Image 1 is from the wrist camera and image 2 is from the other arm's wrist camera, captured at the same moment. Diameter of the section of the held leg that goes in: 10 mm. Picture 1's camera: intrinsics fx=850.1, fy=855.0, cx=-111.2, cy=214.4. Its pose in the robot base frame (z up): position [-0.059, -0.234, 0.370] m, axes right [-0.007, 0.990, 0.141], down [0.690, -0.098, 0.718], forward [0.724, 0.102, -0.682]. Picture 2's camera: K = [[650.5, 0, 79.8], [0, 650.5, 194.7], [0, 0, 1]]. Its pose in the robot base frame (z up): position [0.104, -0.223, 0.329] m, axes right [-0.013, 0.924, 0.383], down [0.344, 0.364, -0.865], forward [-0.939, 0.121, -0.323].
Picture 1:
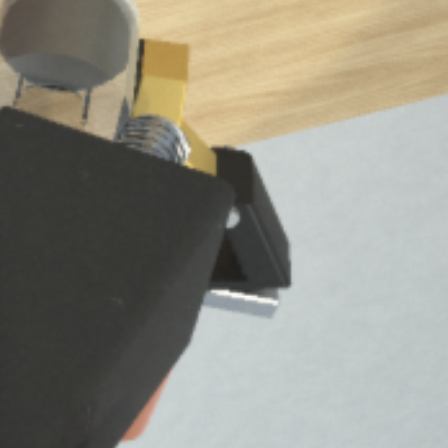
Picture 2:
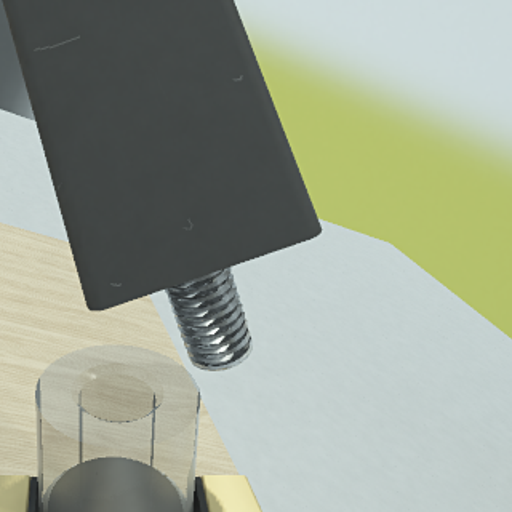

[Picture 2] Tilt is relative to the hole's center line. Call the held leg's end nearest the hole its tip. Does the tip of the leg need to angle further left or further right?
Further left
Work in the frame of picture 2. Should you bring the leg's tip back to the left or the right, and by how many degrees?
The left, 19°
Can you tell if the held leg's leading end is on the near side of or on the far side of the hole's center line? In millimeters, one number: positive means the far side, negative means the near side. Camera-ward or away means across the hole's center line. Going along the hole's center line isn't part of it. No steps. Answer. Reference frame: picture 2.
5
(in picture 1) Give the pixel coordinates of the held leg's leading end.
[156, 142]
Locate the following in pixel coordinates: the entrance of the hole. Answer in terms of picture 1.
[47, 120]
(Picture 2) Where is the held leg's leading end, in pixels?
[221, 351]
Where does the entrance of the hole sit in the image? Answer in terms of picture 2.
[117, 390]
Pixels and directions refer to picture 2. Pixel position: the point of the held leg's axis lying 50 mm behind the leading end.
[115, 25]
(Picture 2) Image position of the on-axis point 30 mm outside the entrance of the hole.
[121, 199]
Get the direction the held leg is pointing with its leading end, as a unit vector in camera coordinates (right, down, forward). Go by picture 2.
[0.33, 0.89, 0.31]
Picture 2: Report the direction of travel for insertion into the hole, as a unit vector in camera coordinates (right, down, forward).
[0.00, 0.94, 0.34]
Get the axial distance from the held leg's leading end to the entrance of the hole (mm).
5 mm
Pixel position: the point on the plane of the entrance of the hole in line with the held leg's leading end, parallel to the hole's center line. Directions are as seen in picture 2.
[219, 378]
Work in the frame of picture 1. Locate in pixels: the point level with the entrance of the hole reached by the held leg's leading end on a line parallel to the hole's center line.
[157, 121]
